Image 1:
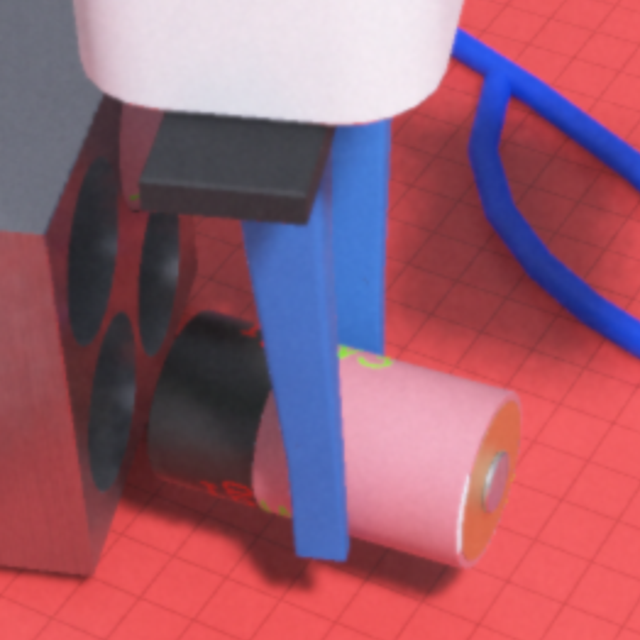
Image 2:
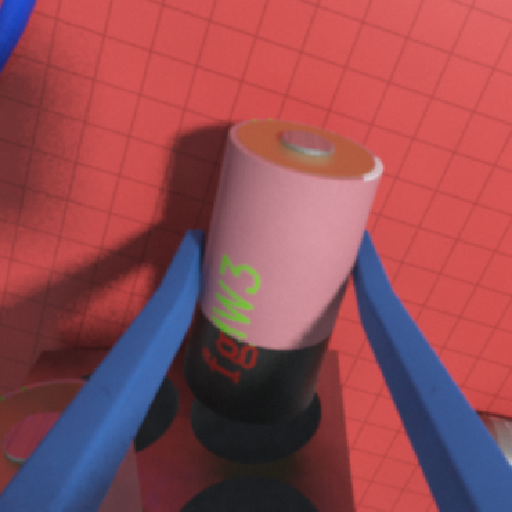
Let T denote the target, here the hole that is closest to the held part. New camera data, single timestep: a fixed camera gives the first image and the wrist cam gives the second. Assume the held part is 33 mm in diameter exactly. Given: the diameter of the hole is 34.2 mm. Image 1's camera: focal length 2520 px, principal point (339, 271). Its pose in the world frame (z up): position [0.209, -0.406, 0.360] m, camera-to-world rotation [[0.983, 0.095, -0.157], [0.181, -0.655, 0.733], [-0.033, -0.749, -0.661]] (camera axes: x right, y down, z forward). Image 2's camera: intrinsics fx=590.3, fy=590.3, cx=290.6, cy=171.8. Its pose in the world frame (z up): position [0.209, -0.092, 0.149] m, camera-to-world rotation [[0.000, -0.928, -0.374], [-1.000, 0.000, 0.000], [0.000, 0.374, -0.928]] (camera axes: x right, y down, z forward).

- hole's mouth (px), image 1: (112, 401)
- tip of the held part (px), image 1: (185, 394)
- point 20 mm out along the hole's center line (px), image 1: (216, 412)
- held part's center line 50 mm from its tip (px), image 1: (434, 464)
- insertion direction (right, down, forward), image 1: [-0.98, -0.10, 0.16]
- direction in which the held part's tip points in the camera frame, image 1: [-0.92, -0.24, 0.31]
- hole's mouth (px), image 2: (256, 409)
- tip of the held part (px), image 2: (249, 373)
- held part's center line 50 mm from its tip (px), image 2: (295, 192)
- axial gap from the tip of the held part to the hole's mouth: 14.1 mm
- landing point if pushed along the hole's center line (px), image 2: (251, 417)
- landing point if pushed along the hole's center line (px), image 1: (112, 386)

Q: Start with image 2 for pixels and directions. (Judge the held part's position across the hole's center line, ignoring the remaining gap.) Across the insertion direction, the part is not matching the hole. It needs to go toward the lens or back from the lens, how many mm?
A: Back from the lens, 2.7 mm.

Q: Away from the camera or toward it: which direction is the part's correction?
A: Away from the camera.

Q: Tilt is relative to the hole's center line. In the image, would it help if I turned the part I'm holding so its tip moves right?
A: Yes

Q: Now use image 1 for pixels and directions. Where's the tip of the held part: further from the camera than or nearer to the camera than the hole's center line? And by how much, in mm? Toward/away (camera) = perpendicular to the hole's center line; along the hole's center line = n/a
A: nearer, 1.2 mm

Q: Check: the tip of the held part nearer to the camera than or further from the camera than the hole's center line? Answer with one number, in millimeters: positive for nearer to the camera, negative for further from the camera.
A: 1.2
